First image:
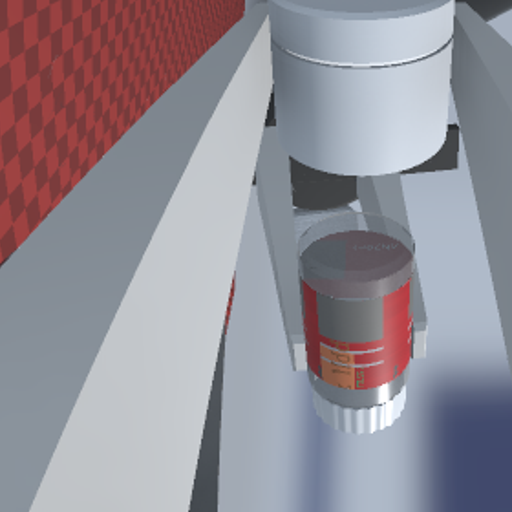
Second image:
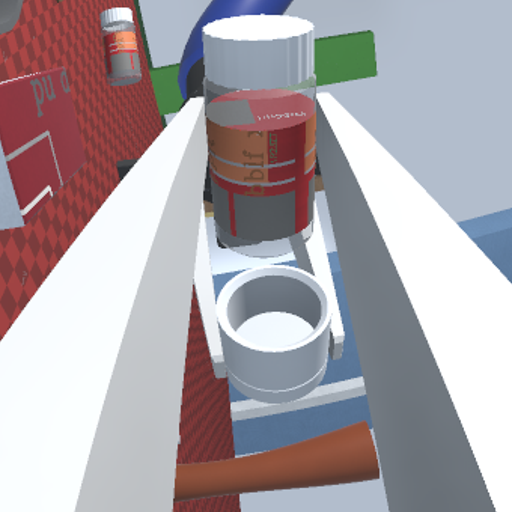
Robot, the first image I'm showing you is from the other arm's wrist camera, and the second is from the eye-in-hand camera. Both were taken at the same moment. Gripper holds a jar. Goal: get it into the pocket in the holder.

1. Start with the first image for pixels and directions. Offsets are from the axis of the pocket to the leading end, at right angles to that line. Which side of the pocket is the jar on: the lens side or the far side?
the lens side
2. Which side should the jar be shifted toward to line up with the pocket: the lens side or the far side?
the far side
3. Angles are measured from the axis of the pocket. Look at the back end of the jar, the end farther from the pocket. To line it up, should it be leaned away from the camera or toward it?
Away
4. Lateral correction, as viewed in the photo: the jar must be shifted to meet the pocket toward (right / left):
Right
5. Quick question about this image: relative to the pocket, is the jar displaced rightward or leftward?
It's displaced leftward.
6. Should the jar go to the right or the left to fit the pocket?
It should go to the right.
